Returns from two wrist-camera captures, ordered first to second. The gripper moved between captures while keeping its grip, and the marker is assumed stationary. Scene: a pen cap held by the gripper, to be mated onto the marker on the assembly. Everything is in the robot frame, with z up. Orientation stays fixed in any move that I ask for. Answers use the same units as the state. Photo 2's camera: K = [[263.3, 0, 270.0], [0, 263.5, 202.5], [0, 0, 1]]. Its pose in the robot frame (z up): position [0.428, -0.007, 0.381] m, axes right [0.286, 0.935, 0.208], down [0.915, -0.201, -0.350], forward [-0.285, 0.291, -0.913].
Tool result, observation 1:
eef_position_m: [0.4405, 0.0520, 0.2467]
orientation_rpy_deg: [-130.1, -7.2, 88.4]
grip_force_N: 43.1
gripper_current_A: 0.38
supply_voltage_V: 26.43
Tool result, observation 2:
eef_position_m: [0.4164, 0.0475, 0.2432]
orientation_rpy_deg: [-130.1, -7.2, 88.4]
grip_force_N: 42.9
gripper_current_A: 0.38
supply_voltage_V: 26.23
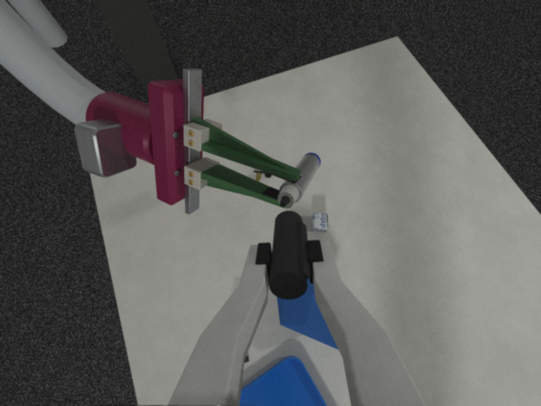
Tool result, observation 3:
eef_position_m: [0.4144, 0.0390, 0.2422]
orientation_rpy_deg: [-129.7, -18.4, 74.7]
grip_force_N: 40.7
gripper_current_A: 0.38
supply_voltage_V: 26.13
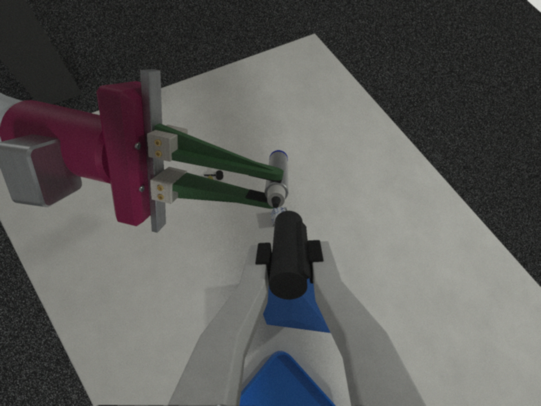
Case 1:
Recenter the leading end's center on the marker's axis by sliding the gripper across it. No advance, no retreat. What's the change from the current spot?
[-0.0053, -0.0080, 0.0008]
